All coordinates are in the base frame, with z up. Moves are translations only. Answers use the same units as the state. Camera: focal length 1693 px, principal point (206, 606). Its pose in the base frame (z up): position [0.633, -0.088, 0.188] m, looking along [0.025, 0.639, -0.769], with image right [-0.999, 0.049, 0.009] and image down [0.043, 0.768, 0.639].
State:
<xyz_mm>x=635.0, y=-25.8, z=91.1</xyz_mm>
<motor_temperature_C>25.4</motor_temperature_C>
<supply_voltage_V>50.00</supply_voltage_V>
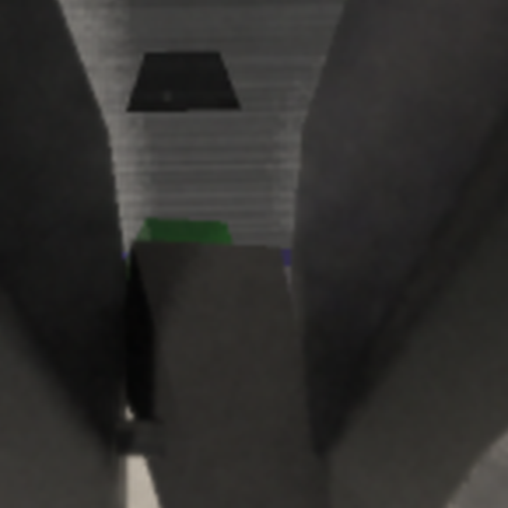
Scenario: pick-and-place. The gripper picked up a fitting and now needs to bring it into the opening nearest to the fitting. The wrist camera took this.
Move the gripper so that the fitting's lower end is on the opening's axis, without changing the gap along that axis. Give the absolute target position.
x=635.0, y=-25.8, z=91.1
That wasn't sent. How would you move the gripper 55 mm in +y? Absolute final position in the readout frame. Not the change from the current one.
x=635.0, y=29.2, z=91.1
